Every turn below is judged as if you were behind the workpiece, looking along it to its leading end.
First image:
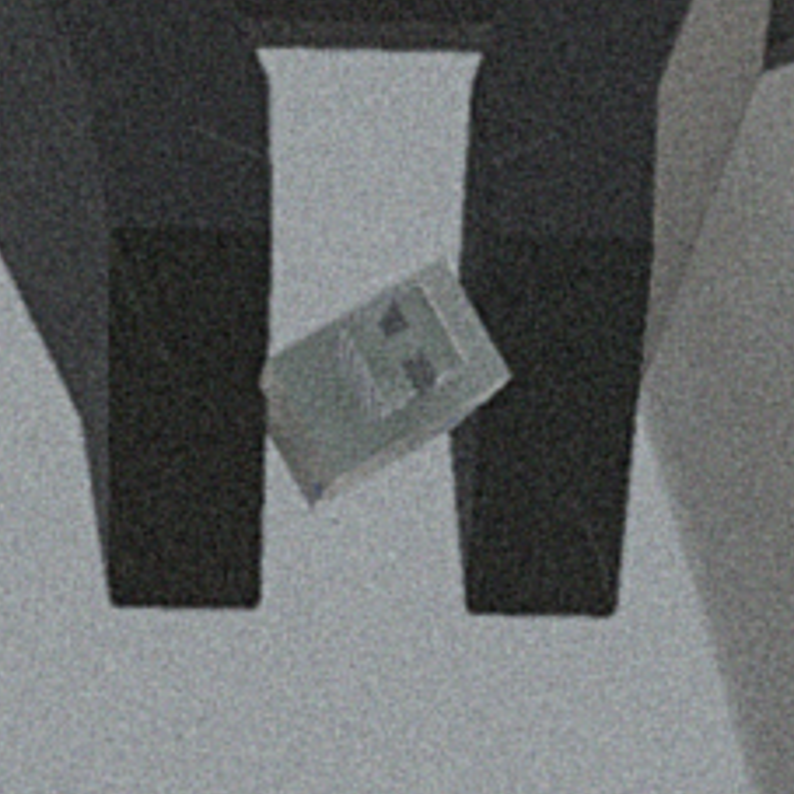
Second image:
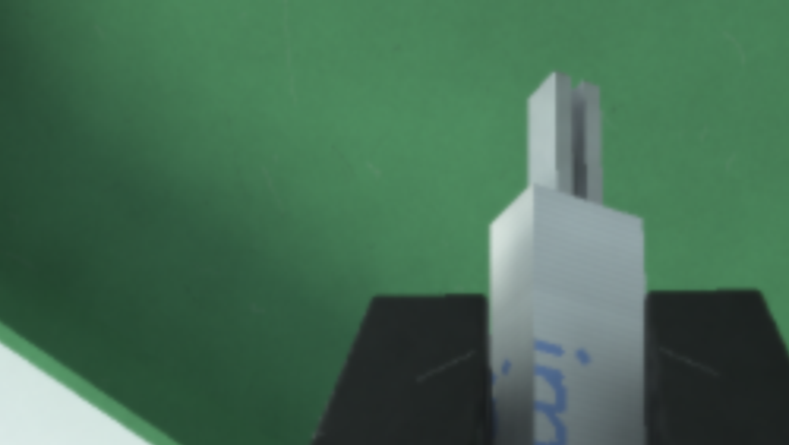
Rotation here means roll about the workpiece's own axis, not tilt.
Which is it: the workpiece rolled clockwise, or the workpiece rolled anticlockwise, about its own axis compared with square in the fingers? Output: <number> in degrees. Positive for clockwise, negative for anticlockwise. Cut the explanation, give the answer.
31
